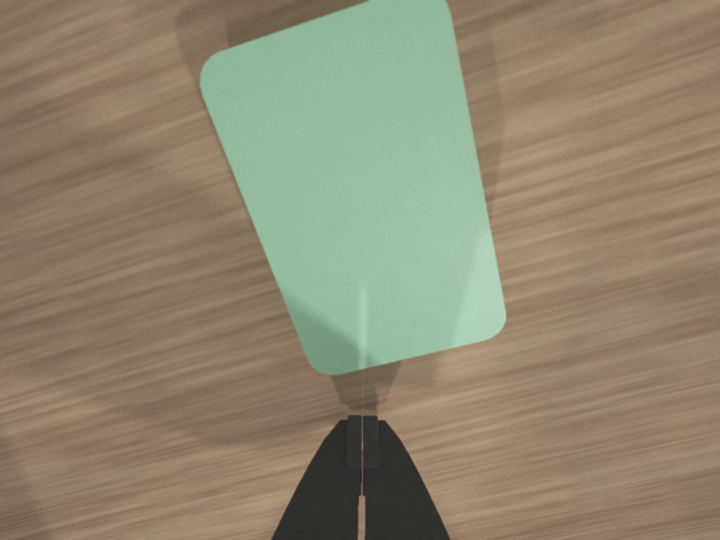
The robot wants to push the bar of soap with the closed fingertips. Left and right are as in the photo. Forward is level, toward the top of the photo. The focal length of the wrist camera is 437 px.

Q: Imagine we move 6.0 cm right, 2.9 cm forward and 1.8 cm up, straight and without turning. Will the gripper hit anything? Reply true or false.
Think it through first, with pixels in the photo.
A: Path of the gripper's tip: (362, 428) to (580, 396)
Height above the table: 0.5 cm to 2.3 cm
Nothing is in the way.
Answer: false
